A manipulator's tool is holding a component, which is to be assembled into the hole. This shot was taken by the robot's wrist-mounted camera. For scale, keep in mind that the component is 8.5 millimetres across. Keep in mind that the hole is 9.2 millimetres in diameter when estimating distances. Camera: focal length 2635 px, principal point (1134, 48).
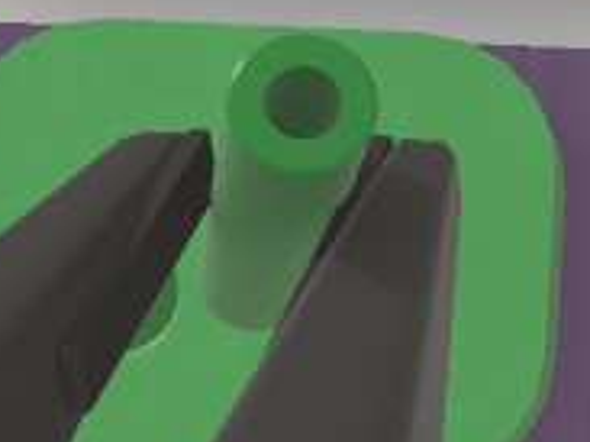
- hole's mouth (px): (114, 293)
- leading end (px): (258, 274)
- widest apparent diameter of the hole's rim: 125 px
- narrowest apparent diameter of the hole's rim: 117 px
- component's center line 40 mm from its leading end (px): (292, 143)
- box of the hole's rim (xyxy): [52, 234, 176, 352]
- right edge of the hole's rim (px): (176, 293)
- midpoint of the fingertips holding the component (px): (296, 160)
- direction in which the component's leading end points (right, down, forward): [-0.35, 0.28, 0.89]
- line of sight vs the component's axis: 12°
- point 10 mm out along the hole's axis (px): (84, 284)
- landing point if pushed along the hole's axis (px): (278, 283)

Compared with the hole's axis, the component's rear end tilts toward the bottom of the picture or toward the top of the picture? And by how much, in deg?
up, 8°

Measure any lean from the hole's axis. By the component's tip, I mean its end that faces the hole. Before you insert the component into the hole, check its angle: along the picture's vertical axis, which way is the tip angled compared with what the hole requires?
Down

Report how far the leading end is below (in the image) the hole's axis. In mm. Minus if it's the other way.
-0.9

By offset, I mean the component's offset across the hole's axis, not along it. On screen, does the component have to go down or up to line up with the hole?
Down

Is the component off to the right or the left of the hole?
It's off to the right.

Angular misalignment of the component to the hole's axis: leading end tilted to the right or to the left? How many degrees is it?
left, 12°
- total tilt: 14°
